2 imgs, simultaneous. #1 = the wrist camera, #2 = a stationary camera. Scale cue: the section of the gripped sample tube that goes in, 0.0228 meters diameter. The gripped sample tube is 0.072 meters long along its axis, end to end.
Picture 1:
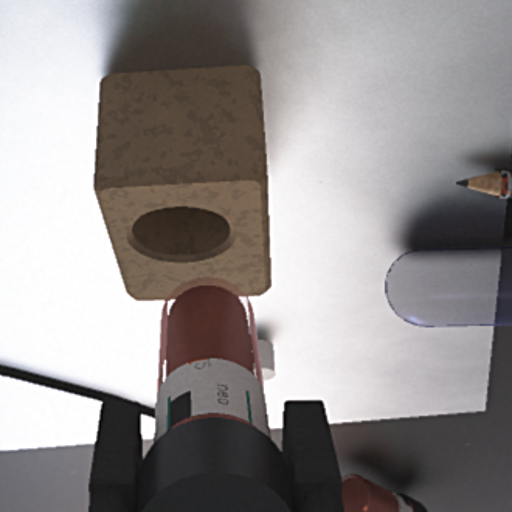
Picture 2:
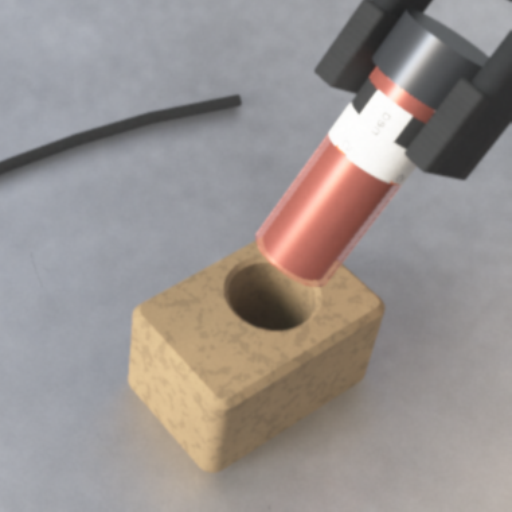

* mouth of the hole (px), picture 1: (181,236)
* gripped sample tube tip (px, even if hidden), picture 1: (207,316)
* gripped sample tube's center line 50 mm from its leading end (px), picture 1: (212,452)
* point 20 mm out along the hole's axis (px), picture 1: (181,307)
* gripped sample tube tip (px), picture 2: (289,261)
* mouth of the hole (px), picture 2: (272,292)
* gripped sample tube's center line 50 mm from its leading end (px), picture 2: (399,112)
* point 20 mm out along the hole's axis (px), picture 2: (281,246)
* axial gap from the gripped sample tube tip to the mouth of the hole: 21 mm
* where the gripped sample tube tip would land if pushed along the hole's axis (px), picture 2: (279,310)
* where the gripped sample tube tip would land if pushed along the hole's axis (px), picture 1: (205,240)

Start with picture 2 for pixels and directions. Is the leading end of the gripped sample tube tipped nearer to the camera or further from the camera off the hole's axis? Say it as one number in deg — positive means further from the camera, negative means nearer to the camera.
-25.4

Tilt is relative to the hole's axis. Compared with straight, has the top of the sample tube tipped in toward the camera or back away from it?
It has tipped 25.4 degrees back away from the camera.

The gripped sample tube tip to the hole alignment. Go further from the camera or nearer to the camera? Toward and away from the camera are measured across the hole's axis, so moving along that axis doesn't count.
further

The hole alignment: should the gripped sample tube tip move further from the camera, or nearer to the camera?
further

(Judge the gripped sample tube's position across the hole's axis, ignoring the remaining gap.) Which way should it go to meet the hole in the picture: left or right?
Left

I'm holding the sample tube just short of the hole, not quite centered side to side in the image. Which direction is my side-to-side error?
Rightward.

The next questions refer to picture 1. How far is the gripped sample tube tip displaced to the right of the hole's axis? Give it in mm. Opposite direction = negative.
6

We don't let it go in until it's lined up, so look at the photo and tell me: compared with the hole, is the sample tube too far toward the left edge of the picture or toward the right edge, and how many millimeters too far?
Toward the right edge, 6 mm
